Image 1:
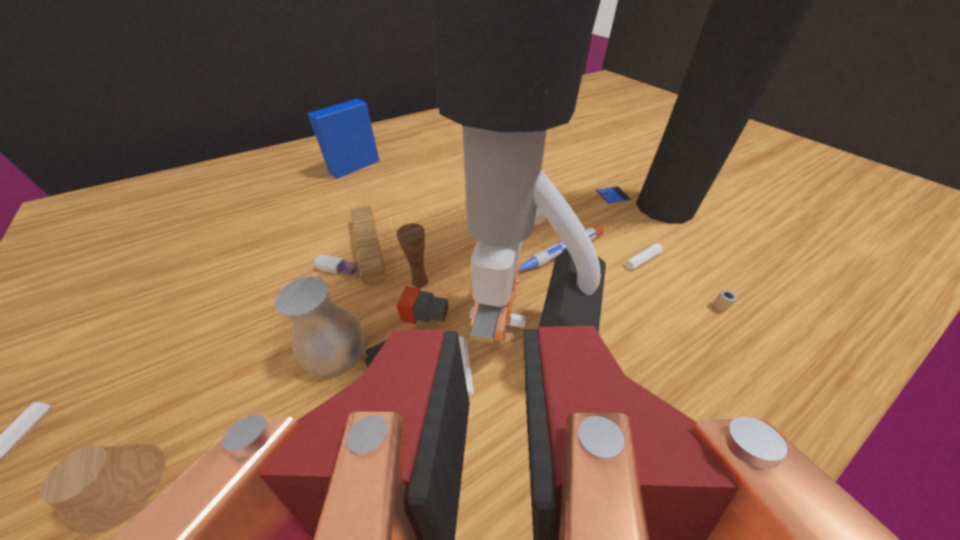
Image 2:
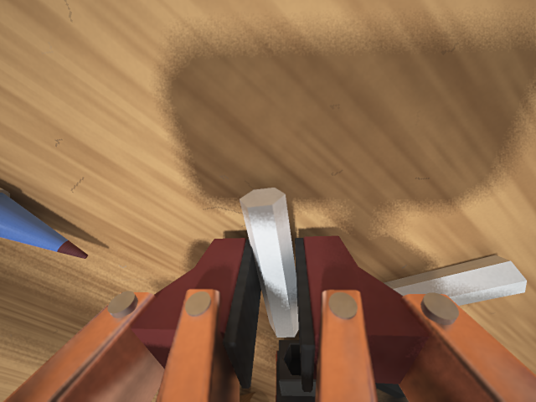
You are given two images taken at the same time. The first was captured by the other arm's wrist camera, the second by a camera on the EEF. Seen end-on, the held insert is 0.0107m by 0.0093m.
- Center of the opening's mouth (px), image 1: [446, 310]
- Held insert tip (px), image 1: [471, 312]
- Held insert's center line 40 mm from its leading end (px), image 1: [518, 320]
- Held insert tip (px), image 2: [285, 322]
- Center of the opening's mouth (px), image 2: [298, 358]
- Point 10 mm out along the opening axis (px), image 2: [297, 344]
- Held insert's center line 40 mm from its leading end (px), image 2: [265, 216]
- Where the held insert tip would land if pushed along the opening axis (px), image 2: [289, 353]
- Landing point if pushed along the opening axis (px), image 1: [447, 308]
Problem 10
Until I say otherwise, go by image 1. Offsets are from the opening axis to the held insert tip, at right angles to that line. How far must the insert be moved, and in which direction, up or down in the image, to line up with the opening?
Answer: 1.8 mm down
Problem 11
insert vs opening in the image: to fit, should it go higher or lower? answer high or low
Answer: low
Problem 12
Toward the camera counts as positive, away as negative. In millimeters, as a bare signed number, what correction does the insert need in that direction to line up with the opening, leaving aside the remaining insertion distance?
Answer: 3.4
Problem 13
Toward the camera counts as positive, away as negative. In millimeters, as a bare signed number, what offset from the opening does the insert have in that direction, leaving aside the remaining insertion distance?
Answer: -3.4
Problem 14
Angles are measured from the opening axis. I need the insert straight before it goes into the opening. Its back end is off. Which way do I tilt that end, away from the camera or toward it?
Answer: Toward the camera.
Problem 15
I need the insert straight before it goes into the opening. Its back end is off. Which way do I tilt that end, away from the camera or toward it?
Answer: Toward the camera.
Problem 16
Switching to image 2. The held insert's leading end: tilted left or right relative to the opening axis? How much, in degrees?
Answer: Right, 3°
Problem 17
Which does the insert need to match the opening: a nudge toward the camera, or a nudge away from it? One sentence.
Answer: It needs a nudge toward the camera.
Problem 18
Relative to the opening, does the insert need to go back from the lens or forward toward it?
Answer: Forward toward the lens, 1.9 mm.
